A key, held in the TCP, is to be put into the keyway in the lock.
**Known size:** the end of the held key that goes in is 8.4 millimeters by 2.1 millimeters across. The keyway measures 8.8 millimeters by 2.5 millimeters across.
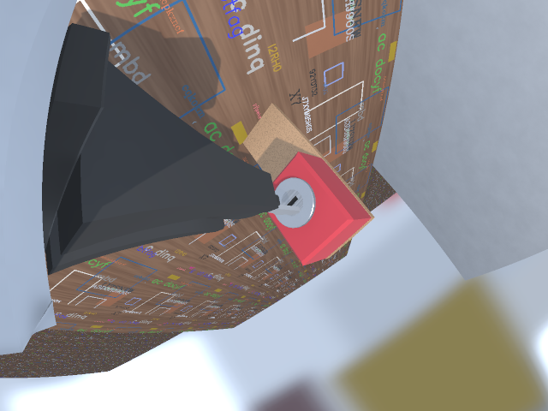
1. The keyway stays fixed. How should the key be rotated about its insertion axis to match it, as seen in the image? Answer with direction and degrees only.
counterclockwise 24.6 degrees
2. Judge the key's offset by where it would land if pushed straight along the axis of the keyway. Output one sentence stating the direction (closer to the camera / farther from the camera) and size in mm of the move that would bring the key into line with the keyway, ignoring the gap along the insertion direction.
Move it 8.7 mm farther from the camera.
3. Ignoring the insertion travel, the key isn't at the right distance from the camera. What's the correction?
Move it farther from the camera.
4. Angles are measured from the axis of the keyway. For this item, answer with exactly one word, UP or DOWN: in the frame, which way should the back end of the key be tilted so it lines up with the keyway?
DOWN
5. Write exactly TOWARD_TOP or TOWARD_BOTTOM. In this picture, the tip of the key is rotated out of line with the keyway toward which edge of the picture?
TOWARD_BOTTOM
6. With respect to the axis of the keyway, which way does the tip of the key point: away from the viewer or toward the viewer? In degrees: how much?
Toward, 0.2°
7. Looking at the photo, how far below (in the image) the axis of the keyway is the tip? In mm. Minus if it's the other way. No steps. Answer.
4.6
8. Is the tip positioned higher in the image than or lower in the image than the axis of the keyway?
Lower
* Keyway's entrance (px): [291, 202]
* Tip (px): [296, 211]
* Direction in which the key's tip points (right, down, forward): [0.63, 0.07, 0.77]
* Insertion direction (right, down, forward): [0.63, 0.00, 0.78]
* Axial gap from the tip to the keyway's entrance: 8.6 mm
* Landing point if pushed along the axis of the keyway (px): [305, 211]
